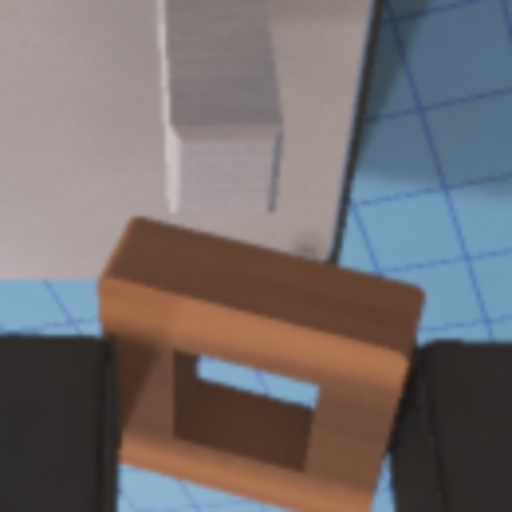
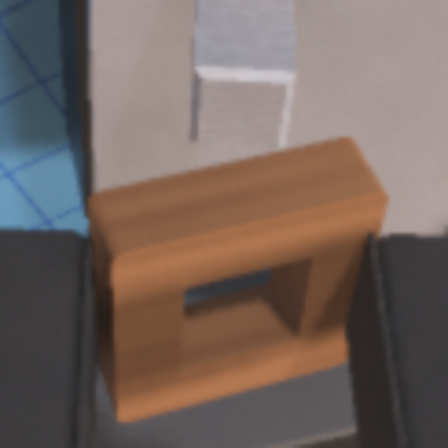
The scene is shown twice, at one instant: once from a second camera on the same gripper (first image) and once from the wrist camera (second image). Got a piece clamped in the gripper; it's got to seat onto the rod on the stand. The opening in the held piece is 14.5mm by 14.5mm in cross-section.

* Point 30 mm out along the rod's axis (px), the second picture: (240, 296)
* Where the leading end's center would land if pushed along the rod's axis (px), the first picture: (248, 186)
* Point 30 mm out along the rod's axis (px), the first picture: (243, 374)
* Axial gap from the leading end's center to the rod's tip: 26 mm
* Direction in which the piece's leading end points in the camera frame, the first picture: [0.29, -0.78, 0.56]
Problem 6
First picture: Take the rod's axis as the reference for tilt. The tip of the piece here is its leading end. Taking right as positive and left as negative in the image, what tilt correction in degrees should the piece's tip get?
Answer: -21°
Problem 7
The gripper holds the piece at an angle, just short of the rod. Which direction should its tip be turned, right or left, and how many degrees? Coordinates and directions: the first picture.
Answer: Left, 21 degrees
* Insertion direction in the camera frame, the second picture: [0.02, -0.81, 0.58]
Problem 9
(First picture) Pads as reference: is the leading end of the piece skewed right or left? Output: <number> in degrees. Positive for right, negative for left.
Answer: 18
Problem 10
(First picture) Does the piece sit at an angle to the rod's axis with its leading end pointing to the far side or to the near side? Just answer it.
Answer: Far side
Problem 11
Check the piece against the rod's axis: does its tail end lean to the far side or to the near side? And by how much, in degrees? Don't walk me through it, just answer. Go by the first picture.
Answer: Near side, 2°
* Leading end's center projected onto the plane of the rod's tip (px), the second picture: (220, 104)
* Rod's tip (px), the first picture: (225, 177)
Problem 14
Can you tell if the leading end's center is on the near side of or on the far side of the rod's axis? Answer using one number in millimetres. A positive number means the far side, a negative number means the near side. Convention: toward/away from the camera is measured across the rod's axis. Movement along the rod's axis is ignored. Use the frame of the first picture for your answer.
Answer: 2
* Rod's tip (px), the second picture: (241, 113)
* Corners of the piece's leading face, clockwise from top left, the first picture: (128, 210), (429, 285), (383, 469), (135, 402)
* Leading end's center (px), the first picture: (266, 350)
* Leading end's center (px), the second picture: (217, 256)
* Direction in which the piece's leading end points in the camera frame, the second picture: [-0.34, -0.77, 0.55]
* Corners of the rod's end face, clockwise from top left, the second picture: (201, 78), (287, 83), (278, 147), (197, 142)
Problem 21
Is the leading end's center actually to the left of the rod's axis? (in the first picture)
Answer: No
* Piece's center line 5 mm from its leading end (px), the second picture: (232, 289)
